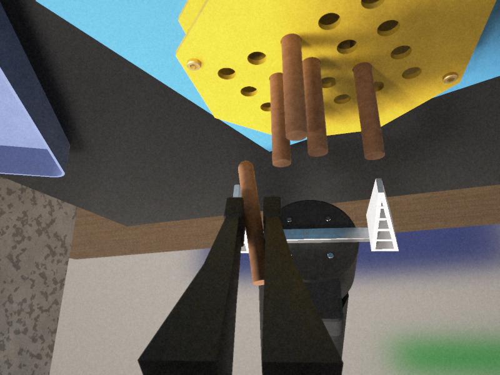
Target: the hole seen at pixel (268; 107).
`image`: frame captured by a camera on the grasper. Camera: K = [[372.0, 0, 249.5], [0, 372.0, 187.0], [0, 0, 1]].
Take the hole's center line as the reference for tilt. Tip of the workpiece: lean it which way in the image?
Right
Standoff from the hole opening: 28.6 mm
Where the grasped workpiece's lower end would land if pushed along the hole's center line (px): (244, 115)

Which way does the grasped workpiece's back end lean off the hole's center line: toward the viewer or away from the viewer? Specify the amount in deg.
Toward, 8°
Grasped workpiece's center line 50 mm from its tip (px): (257, 252)
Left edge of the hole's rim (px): (260, 107)
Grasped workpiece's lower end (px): (244, 162)
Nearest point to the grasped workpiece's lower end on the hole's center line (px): (269, 155)
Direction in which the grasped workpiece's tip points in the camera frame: [-0.12, -0.86, 0.49]

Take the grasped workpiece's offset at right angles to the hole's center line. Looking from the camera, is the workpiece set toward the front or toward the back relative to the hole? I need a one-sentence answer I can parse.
It is set toward the back.

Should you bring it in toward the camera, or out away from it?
In toward the camera
